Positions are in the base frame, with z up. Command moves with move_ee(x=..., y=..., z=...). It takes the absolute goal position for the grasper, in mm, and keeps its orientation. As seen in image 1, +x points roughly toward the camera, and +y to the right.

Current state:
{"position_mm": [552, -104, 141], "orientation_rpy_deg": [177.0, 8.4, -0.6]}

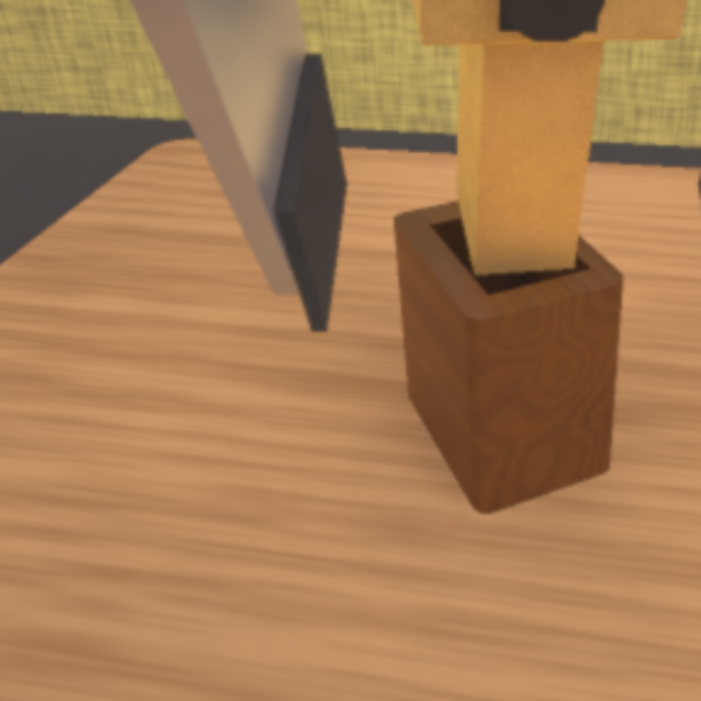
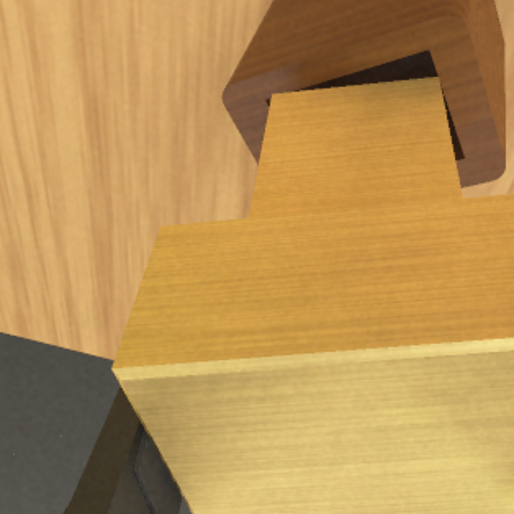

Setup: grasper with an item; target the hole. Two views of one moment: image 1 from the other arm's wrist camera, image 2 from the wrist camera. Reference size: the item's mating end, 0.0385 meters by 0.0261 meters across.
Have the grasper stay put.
move_ee(x=552, y=-104, z=141)
